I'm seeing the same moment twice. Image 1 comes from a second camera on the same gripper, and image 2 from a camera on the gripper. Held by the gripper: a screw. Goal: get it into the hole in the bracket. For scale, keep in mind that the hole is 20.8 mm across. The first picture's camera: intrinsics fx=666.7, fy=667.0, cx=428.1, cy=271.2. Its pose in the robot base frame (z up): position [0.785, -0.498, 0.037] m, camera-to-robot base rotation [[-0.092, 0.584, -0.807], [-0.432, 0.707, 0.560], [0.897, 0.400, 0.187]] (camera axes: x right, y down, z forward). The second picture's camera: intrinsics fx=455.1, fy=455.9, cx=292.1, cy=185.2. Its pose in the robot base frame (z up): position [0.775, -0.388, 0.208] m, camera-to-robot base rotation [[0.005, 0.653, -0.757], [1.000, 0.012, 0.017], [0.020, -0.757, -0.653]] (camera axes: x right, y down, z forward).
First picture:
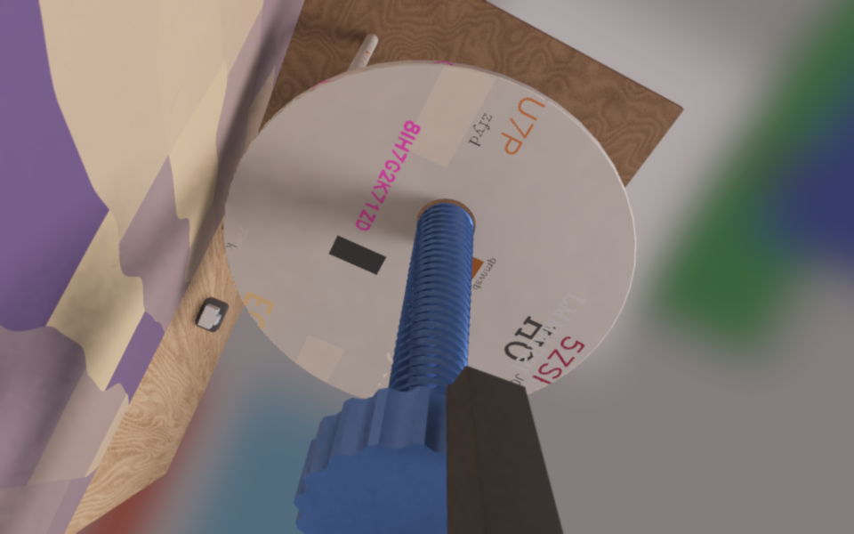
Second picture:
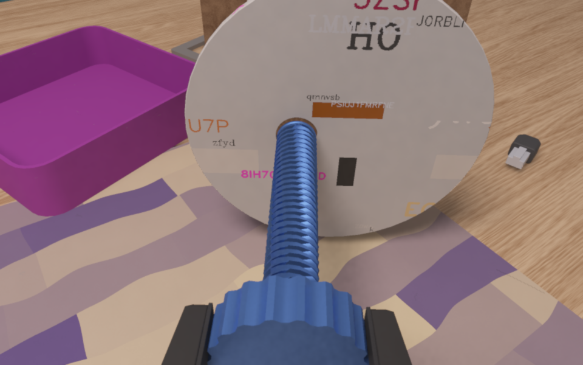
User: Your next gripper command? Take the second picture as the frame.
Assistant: It's lined up and straight, so push it straight in.
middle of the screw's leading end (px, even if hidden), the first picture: [445, 226]
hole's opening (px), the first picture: [445, 225]
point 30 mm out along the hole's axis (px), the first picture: [439, 274]
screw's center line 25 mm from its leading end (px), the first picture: [441, 266]
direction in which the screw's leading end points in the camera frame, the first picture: [0.08, -0.56, 0.83]
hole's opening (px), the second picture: [296, 135]
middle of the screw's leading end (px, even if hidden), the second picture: [296, 136]
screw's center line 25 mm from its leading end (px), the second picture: [295, 168]
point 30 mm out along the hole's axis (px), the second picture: [295, 173]
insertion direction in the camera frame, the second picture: [0.02, -0.65, 0.76]
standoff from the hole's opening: 1.1 mm
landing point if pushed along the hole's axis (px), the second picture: [296, 135]
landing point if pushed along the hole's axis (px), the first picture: [445, 224]
